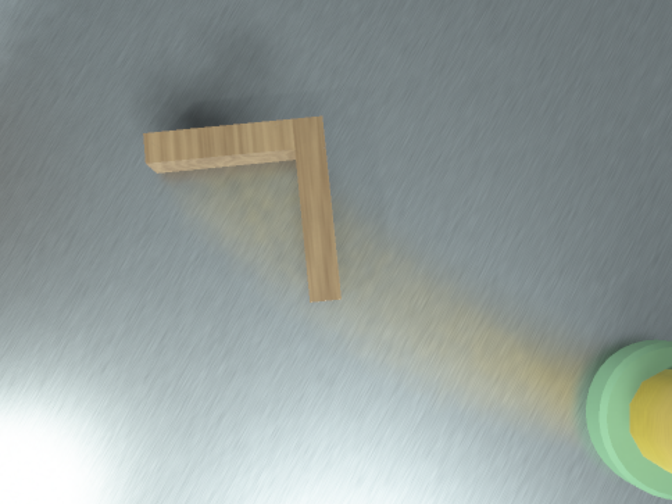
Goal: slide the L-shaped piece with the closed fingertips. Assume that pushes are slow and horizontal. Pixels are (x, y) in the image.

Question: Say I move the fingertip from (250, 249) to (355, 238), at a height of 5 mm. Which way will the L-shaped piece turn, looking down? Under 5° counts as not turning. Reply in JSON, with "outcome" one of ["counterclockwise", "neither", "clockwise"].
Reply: {"outcome": "counterclockwise"}
